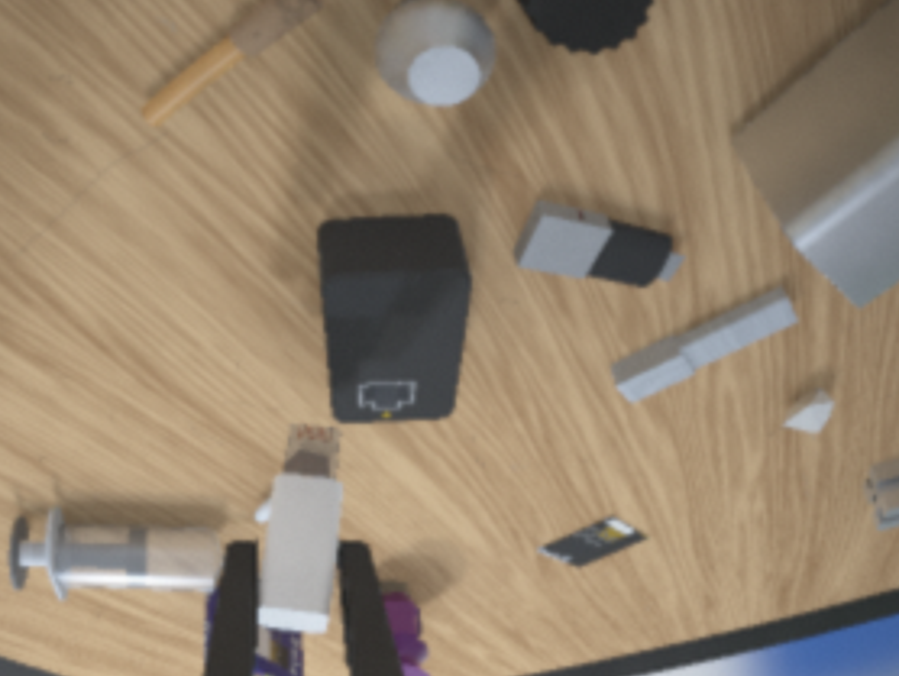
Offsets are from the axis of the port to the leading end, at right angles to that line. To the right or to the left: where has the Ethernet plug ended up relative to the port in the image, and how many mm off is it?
To the left, 17.5 mm
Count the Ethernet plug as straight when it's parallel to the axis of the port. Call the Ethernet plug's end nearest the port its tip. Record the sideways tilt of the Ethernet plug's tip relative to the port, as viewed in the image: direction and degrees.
Right, 8°
